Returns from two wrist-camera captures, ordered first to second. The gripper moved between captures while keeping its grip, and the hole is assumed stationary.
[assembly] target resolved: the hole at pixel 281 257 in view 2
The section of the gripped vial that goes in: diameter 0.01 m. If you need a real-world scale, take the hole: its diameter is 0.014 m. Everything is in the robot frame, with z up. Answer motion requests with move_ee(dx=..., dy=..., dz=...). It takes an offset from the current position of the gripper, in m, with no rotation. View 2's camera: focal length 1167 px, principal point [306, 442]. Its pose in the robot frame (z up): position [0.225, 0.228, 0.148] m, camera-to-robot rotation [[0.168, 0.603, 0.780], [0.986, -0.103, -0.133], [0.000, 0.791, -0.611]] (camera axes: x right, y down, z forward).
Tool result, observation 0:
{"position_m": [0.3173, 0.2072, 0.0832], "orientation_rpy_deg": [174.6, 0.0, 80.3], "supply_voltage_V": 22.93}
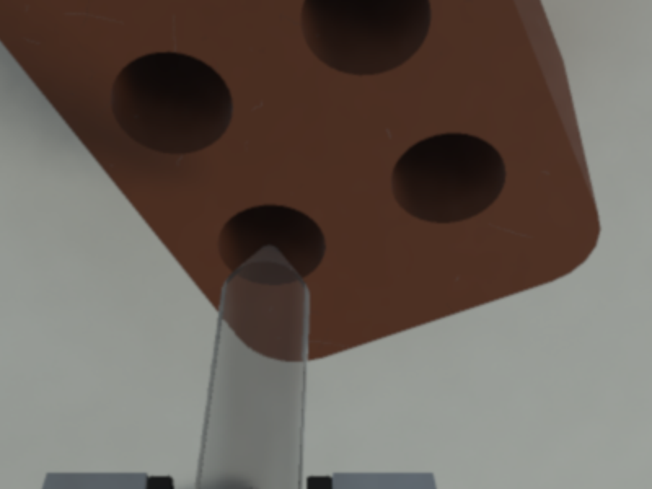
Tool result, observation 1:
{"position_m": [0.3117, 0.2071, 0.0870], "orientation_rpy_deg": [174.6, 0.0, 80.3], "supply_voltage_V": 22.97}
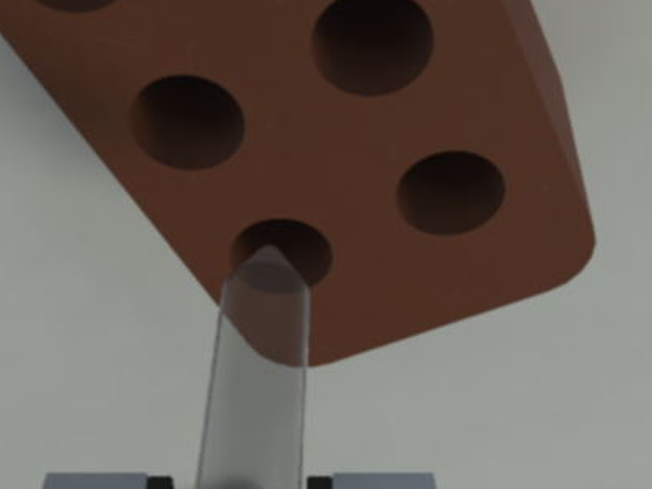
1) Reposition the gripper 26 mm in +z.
move_ee(dx=0.0000, dy=0.0000, dz=0.0260)

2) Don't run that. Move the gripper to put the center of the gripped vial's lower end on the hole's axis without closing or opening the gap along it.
move_ee(dx=0.0133, dy=-0.0013, dz=0.0000)

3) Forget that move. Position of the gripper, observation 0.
[0.3173, 0.2072, 0.0832]

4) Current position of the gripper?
[0.3117, 0.2071, 0.0870]
